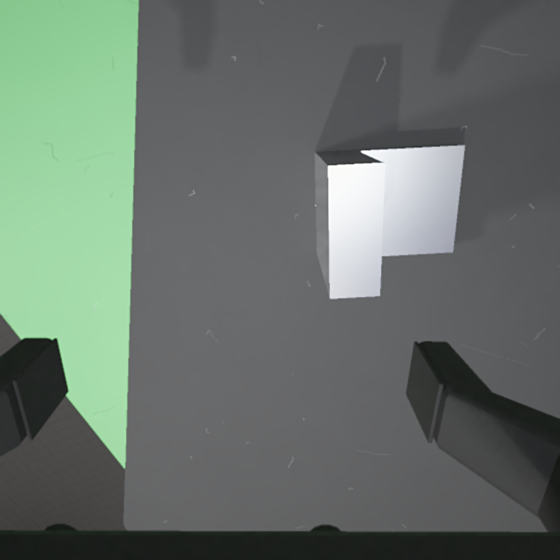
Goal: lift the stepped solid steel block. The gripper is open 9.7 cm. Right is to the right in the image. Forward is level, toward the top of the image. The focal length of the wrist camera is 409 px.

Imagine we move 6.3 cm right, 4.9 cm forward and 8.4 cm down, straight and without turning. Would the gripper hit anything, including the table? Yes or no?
No

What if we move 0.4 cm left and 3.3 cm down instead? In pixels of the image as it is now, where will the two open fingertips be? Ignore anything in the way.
(98, 312) and (371, 315)

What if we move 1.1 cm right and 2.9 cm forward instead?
(84, 268) and (465, 273)

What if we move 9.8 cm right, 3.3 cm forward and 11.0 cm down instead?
(353, 183) and (546, 185)

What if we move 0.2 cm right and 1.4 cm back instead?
(80, 406) and (410, 409)
